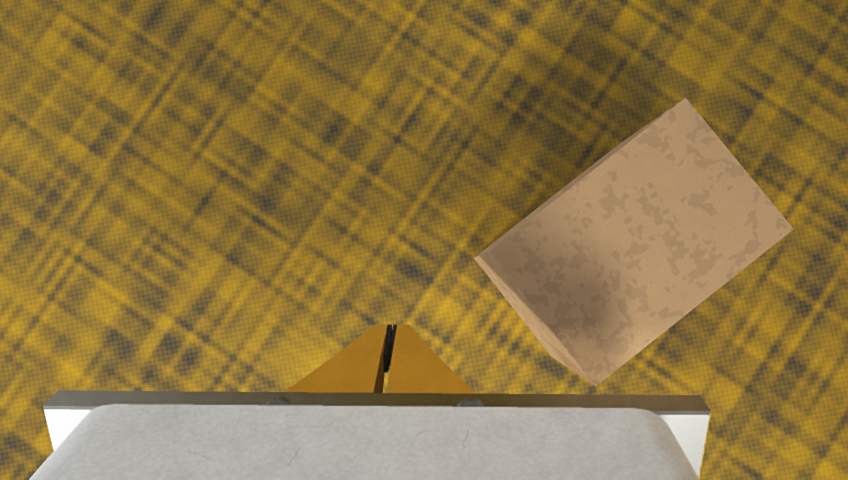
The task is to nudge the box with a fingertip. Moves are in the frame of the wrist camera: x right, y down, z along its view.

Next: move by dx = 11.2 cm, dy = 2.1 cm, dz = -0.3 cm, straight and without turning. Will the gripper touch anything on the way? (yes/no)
yes
